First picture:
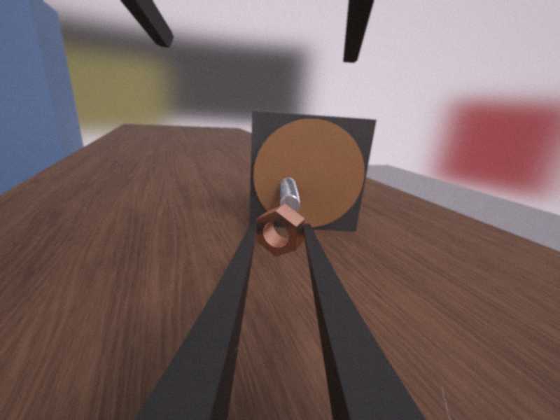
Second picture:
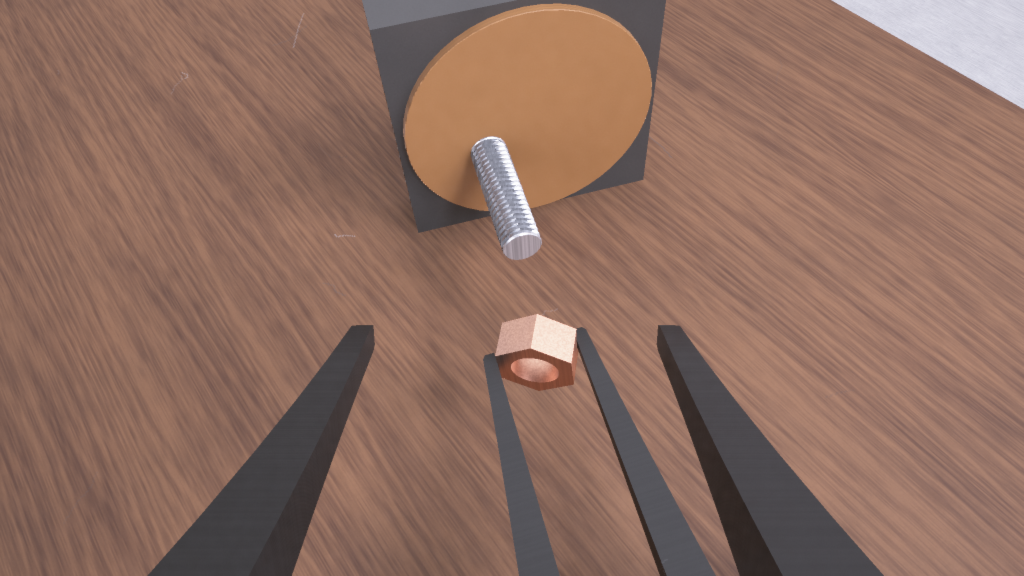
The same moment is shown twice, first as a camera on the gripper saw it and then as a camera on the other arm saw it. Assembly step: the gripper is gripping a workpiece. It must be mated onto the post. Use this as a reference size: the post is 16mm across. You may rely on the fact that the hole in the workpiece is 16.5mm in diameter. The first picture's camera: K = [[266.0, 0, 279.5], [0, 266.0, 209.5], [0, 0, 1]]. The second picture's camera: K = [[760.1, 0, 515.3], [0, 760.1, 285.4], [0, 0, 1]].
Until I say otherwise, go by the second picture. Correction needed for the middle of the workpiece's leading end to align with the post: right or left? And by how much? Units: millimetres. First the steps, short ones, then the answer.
Leading end at (540,336), post at (522,247)
Gap along the axis ≈ 40.1 mm
Pushed straight on, it lands at (511,249)
Its miss has a component of 11.4 px left
Scale that way ≈ 2.64 px/mm
Offset = 11.4 / 2.64 = 4.3 mm
=> right, 4.3 mm
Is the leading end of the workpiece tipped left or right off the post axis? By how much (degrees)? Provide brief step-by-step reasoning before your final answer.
Leading end at (540,336)
10 mm back along its center line: (536,361)
If it were straight, that would be at (549,360)
The difference has a component of 12.2 px left
At about 2.93 px/mm, that's 12.2 / 2.93 = 4.2 mm
Its tail end leans asin(4.2 / 10) = 25° that way, so its leading end points right
=> right, 25°
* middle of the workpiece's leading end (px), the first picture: (285,226)
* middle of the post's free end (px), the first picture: (289,205)
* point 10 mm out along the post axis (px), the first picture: (290,209)
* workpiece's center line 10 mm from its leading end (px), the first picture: (278,232)
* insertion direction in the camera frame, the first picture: [0.00, -0.36, 0.93]
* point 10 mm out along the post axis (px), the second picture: (529,267)
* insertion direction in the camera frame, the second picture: [-0.26, -0.78, 0.57]
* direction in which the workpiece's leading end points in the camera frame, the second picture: [0.17, -0.81, 0.56]
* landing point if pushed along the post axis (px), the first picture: (284,204)
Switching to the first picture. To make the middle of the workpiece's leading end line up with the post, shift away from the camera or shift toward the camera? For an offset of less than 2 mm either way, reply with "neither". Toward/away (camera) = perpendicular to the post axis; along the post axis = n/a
neither
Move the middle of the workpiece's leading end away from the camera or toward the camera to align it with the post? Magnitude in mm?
away, 0.9 mm
